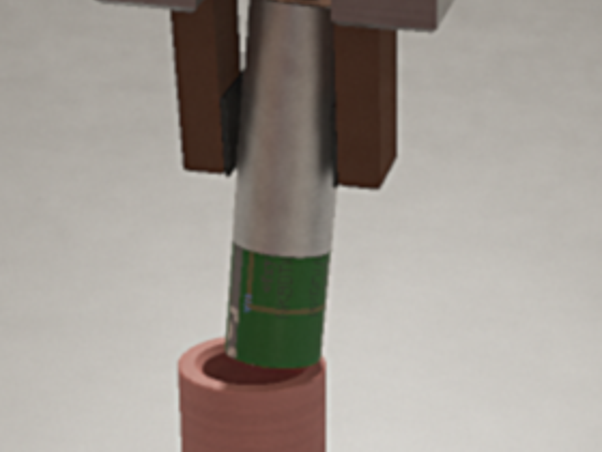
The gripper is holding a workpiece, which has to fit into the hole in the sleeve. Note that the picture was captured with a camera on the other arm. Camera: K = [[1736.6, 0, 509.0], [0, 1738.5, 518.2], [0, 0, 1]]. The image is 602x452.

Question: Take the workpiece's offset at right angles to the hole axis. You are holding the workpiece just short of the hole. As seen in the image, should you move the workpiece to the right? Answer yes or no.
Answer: No
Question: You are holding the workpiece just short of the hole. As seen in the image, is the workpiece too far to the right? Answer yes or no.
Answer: Yes
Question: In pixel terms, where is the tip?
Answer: (273, 354)
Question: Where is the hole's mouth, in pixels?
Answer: (252, 362)
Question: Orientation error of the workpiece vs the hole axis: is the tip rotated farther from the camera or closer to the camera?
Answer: Closer
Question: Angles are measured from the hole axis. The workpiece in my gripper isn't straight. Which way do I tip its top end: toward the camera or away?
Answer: Toward the camera.
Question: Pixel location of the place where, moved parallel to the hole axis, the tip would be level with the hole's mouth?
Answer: (273, 360)
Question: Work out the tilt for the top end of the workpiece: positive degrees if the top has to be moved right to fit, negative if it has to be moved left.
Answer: -5°
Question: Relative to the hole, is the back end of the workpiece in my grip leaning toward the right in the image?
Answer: Yes
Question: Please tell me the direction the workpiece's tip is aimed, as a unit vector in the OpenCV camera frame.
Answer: [-0.13, 0.92, 0.38]
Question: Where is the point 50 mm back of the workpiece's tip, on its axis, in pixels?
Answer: (294, 84)
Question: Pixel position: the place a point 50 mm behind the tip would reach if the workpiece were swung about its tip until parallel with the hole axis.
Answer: (269, 89)
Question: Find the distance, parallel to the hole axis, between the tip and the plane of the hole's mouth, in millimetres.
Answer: 1.3 mm
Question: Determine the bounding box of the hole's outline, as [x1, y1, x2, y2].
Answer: [201, 342, 302, 382]
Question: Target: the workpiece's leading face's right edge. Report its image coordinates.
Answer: (321, 358)
